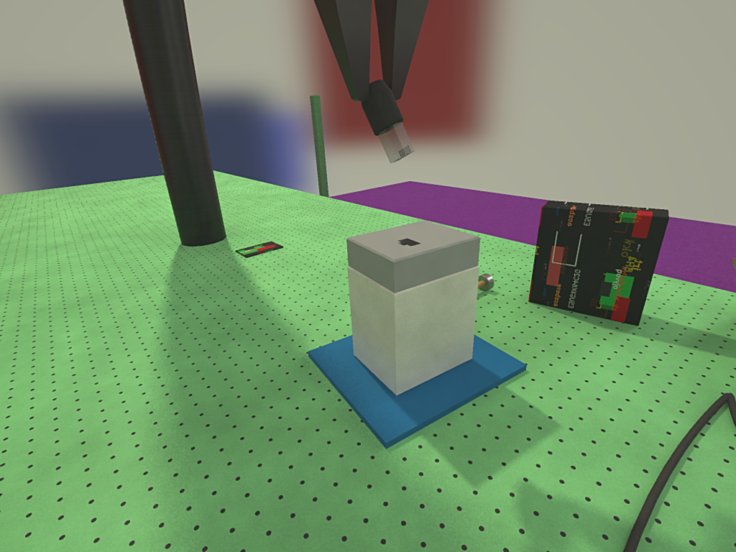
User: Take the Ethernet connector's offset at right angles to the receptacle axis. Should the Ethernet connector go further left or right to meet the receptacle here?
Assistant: right
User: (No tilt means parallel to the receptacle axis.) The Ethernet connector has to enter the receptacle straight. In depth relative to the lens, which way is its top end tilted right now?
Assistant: Away from the lens
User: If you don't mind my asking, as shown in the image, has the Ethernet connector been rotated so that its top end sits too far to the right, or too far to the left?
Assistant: Its top end sits 24° too far to the left.
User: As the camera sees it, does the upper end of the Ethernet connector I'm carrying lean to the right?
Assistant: No
